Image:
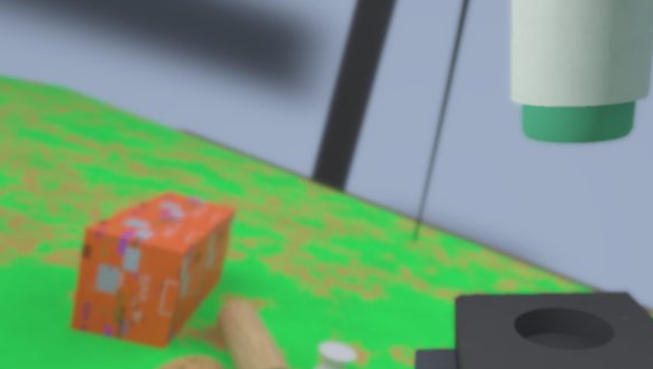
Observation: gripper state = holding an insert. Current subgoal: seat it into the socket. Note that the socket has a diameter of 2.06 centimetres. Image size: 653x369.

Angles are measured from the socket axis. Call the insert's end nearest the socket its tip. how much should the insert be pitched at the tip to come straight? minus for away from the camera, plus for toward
+6°
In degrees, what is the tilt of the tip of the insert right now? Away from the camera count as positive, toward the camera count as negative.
+6°
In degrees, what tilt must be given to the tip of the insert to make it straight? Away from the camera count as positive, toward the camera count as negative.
-6°
